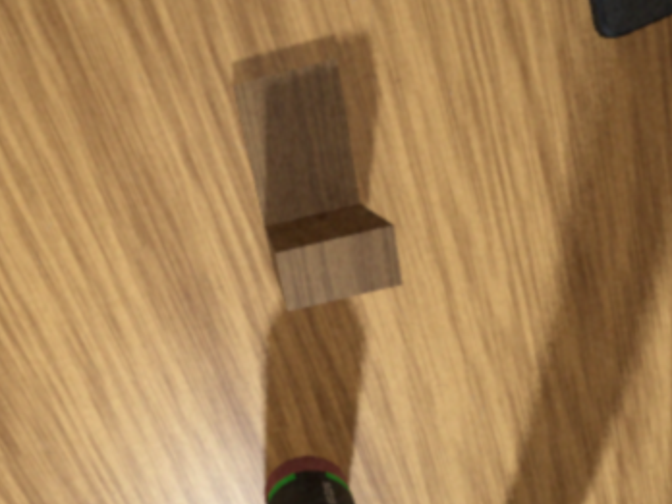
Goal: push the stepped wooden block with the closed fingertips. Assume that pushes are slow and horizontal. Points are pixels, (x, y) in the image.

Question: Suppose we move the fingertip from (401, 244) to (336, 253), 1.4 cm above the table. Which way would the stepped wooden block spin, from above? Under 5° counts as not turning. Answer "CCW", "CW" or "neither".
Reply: CW
